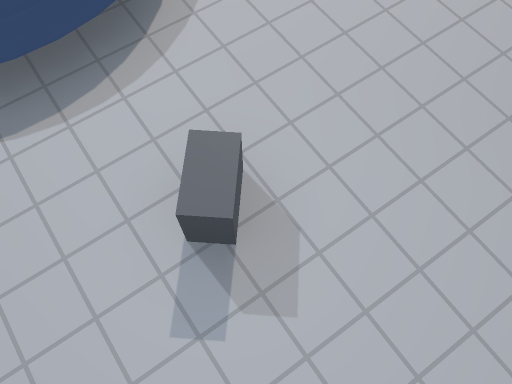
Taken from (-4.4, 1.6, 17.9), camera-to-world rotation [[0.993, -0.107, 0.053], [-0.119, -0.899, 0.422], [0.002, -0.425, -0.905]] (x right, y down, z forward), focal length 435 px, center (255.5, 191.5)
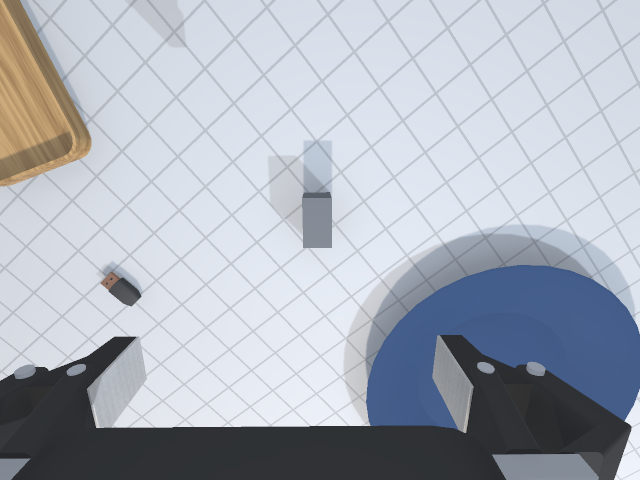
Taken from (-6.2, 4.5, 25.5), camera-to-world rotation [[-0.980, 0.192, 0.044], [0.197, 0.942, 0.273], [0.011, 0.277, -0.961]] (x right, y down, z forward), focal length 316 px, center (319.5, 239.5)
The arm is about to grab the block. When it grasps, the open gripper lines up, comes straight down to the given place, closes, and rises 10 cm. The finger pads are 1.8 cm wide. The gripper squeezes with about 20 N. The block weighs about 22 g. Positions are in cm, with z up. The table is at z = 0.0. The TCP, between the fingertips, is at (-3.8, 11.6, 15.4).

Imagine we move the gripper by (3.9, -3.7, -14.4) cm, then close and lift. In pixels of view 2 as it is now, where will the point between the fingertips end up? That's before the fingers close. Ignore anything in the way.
(246, 210)

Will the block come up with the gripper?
No

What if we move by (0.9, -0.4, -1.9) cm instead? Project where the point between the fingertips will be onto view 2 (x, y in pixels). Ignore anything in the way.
(272, 324)

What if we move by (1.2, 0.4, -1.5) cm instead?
(267, 347)

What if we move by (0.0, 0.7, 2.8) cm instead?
(287, 439)

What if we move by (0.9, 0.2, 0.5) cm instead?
(263, 374)

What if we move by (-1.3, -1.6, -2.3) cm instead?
(315, 286)

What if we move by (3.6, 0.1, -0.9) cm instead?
(205, 361)

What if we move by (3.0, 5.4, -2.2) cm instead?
(257, 433)

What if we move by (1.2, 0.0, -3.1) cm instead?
(269, 320)
